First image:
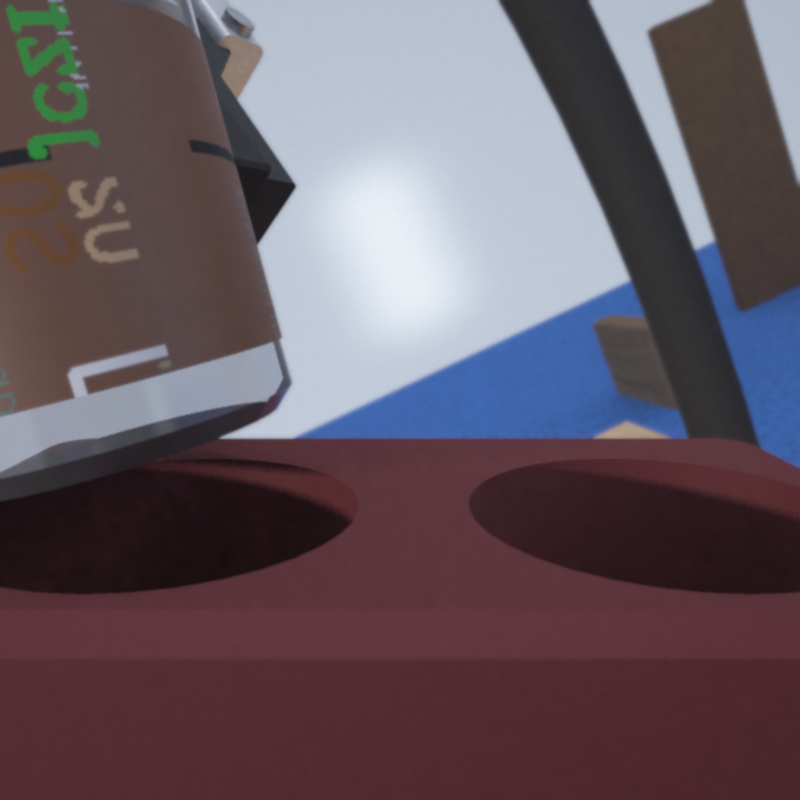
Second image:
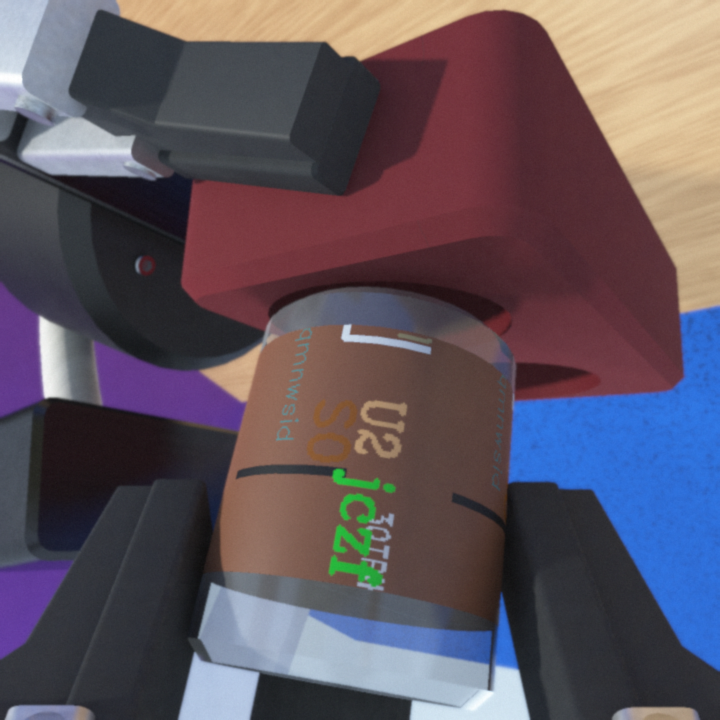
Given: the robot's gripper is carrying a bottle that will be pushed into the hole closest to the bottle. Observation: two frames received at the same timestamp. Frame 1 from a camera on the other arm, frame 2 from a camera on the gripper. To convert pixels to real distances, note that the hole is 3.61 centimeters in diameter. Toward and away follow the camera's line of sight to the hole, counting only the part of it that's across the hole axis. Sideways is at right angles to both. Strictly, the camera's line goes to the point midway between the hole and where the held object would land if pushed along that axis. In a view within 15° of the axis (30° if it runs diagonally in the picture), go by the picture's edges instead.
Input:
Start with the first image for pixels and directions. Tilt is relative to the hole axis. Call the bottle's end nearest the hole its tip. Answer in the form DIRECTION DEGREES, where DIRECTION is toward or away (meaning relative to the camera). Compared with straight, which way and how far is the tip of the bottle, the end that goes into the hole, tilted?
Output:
toward 6.1
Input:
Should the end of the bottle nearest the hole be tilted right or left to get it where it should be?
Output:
left
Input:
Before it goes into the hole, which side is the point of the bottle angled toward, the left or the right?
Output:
It's angled toward the right.
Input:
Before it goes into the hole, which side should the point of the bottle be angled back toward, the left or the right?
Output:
It should be angled back toward the left.
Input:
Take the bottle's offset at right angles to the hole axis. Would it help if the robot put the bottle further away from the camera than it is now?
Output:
No
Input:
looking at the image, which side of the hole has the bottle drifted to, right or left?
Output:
left
